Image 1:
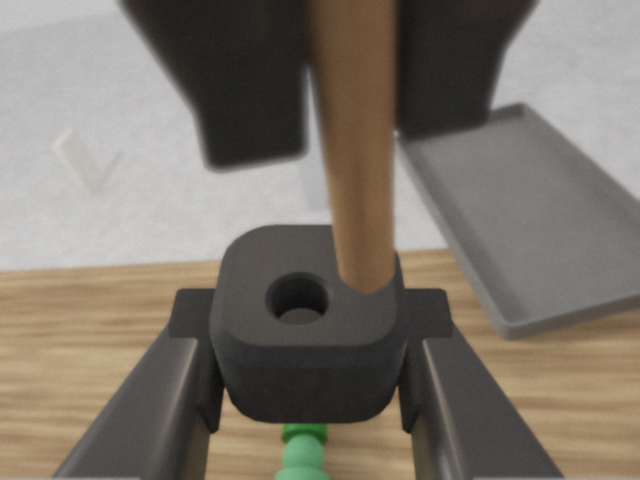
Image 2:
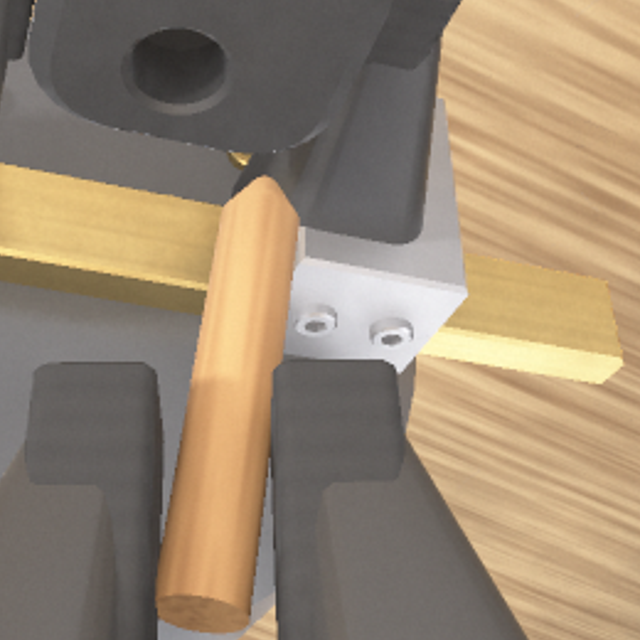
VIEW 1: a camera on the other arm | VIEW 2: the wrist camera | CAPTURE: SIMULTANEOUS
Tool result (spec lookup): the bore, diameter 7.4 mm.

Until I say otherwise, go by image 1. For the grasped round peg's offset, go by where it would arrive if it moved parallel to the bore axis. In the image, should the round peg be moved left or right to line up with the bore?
Left
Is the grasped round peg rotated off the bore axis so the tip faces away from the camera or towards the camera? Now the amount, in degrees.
away, 4.7°
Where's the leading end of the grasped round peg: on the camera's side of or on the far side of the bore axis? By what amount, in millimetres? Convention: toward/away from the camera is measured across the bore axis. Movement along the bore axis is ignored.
camera's side, 3 mm
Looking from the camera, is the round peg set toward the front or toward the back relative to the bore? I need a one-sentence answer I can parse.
It is set toward the front.
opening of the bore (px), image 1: [299, 297]
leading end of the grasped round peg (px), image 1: [368, 287]
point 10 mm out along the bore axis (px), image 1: [296, 239]
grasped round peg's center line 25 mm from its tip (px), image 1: [351, 73]
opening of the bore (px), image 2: [178, 72]
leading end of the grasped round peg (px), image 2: [265, 184]
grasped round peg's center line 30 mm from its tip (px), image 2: [207, 568]
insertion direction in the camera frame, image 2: [0.00, -0.76, 0.65]
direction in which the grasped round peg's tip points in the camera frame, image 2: [0.14, -0.78, 0.61]
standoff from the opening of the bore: 6 mm
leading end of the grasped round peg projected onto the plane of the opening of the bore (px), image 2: [263, 126]
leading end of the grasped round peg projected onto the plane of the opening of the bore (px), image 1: [364, 321]
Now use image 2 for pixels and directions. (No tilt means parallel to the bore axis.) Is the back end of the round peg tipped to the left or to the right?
left
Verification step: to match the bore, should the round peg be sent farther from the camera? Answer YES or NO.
NO
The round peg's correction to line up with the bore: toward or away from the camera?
Toward
